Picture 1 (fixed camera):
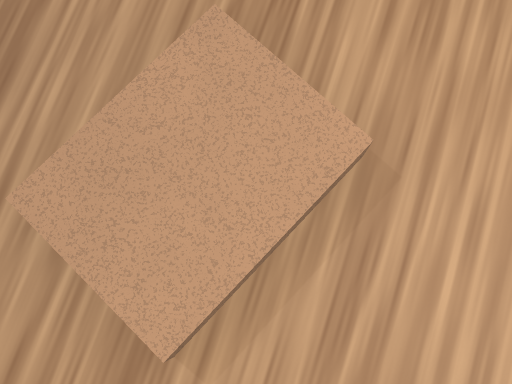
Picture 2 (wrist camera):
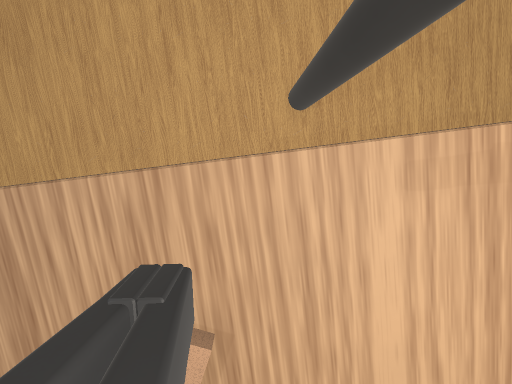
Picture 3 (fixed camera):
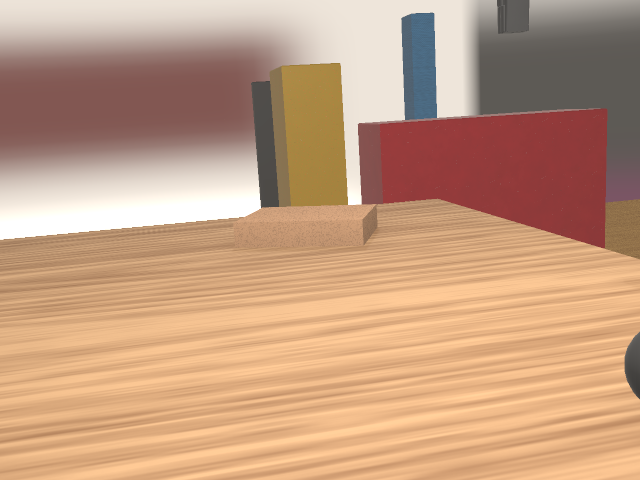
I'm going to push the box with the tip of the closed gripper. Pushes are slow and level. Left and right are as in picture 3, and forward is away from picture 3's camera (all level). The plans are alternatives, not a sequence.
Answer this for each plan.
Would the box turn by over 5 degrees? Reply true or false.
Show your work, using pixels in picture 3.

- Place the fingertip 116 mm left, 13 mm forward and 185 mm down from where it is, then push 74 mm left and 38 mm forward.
Center of mass: (308, 225)
Path: (395, 230) to (323, 228)
The line of the push goes through the center of mass.
That leaves almost no lever to turn it.
Answer: false

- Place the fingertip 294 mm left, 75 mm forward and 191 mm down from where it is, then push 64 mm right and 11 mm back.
Center of mass: (308, 225)
Path: (229, 235) to (286, 234)
The line of the push goes through the center of mass.
That leaves almost no lever to turn it.
Answer: false
